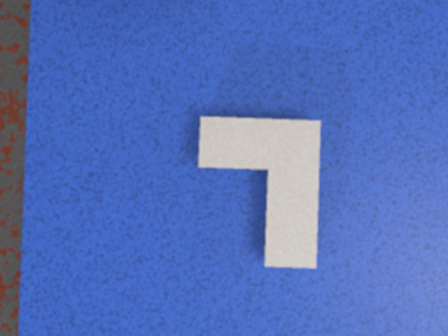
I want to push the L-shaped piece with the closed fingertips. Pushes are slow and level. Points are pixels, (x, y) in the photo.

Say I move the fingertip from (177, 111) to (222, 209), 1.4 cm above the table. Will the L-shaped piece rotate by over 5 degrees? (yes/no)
yes

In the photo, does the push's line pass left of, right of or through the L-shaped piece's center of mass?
Left of it

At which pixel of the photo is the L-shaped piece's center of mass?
(273, 176)

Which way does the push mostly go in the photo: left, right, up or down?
down
